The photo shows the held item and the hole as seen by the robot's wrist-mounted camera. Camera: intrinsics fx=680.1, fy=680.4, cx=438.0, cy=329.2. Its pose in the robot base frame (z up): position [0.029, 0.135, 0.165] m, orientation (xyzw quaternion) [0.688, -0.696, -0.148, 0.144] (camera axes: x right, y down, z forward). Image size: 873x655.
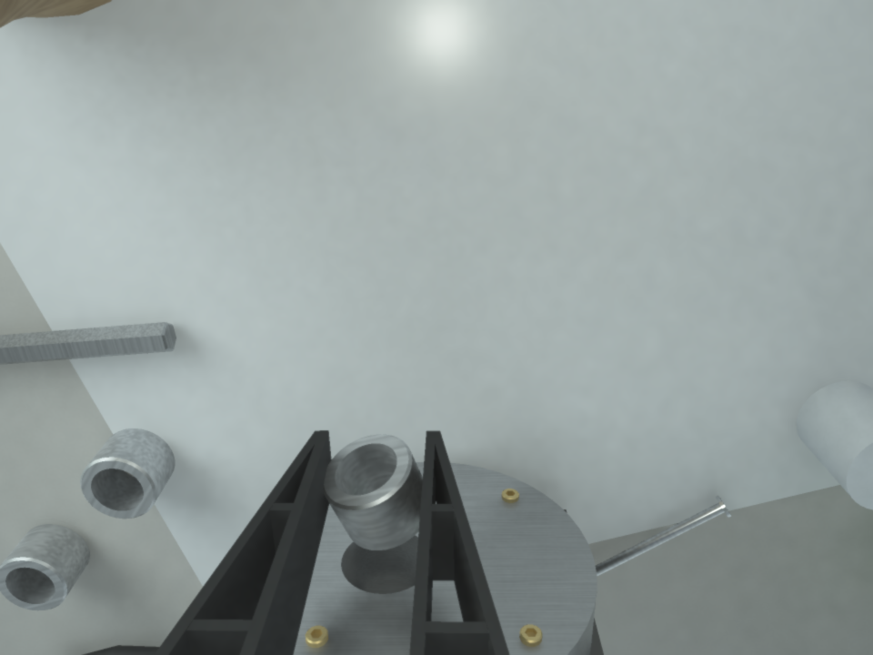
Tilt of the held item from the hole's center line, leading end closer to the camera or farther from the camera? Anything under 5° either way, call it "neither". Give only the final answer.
farther
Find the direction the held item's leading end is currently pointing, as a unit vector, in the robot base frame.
[-0.94, -0.27, -0.23]
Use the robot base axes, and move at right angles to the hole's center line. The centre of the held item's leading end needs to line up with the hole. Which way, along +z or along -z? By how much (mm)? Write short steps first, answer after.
Move right ≈ -1.0 mm, along [0.00, -0.99, -0.11]
Move farther from the camera ≈ 0.2 mm, along [0.00, 0.11, -0.99]
z: -1.0 × -0.11 + 0.2 × -0.99 = -0.1 mm
So: -z, 0.1 mm
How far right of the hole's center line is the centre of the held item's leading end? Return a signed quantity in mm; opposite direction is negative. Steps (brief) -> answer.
Leading end at [388, 510], hole at [386, 559]
Gap along the axis ≈ 14.3 mm
Pushed straight in, it lands at [390, 560]
Its miss has a component of 4.3 px right
Scale that way ≈ 4.29 px/mm
Offset = 4.3 / 4.29 = 1.0 mm
So: 1.0
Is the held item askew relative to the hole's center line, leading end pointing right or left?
right
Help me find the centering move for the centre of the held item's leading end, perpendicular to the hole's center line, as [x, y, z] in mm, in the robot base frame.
[0.0, 1.0, -0.1]
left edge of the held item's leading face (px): [345, 522]
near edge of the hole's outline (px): [388, 593]
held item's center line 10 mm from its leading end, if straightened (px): [386, 474]
